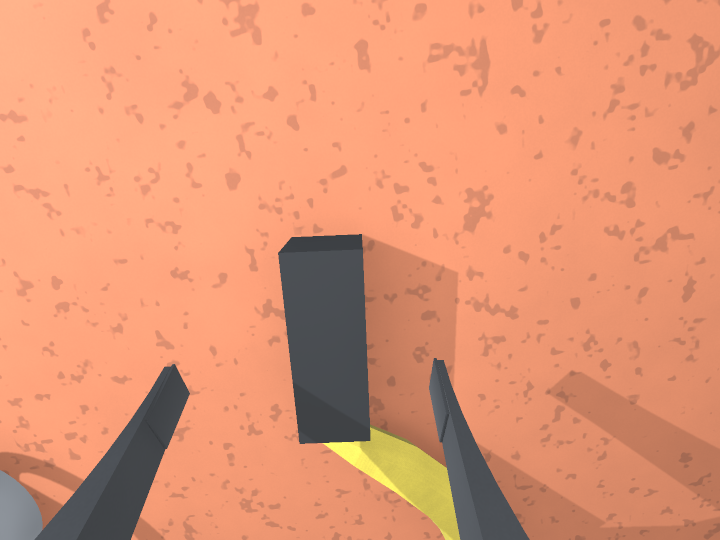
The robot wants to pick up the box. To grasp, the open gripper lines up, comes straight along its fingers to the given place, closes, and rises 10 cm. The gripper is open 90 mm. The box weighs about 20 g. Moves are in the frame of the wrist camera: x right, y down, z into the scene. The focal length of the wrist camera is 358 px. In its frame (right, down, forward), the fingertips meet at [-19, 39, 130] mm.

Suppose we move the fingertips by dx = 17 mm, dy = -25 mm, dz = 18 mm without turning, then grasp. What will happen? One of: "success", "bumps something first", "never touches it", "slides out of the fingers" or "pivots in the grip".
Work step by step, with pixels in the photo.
Open fingertips: [244, 305] and [463, 300]
Their height above the table: 22 mm
Way in: clear.
The fingers overlap it by 11 mm from their tips.
Width at the pads: 33 mm
Once gripped, the pads press on it about 5° from head-on.
Weight: about 20 g
Center of mass: [330, 338]
The pads can hold that.
Answer: success

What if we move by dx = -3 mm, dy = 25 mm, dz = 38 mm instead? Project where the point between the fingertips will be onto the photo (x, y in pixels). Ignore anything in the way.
[311, 404]

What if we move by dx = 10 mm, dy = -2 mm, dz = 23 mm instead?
[338, 354]

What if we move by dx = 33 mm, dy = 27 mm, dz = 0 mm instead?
[399, 450]

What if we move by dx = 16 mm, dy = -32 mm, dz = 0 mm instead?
[349, 289]
